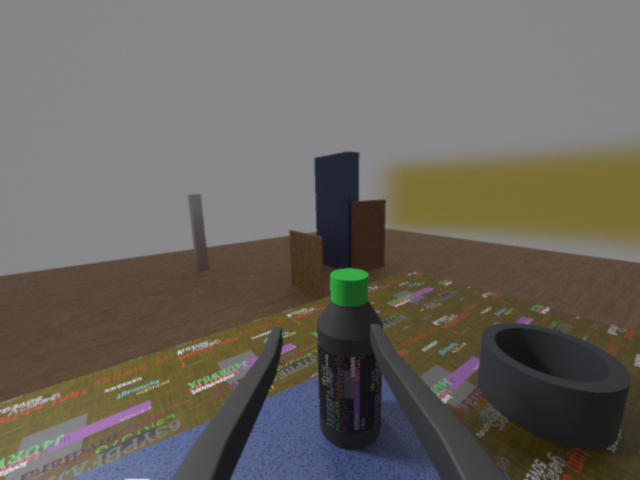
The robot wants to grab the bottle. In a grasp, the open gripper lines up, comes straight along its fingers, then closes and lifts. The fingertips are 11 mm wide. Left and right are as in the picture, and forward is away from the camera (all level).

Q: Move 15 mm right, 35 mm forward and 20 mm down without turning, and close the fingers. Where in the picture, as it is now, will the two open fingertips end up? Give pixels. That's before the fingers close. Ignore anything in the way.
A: (312, 334) and (382, 332)

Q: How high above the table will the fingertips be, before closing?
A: 92 mm

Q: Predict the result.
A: It slips out as the fingers close.

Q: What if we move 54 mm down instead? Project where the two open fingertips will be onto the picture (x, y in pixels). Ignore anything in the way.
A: (287, 418) and (369, 416)

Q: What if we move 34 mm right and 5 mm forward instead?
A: (343, 329) and (427, 326)

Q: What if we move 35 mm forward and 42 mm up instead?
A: (286, 248) and (361, 246)

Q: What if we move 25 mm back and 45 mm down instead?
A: (280, 445) and (378, 442)
